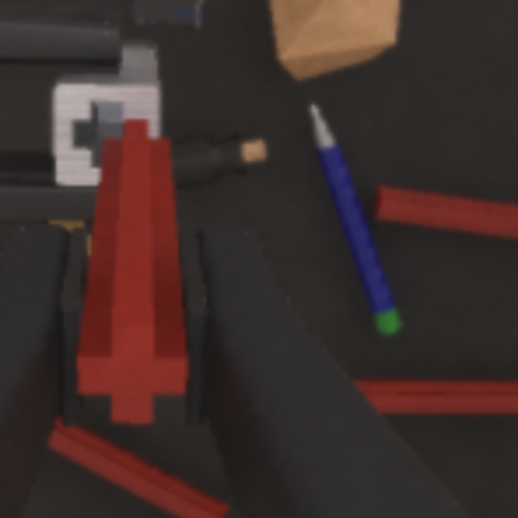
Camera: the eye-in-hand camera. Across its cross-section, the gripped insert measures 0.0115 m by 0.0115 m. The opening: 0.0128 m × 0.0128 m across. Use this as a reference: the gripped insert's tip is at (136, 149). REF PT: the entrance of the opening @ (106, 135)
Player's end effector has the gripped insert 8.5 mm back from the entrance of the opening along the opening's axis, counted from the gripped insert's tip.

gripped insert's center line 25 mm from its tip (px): (135, 192)
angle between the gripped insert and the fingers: 0.3 deg
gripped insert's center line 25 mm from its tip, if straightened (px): (136, 192)
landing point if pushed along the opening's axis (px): (136, 137)
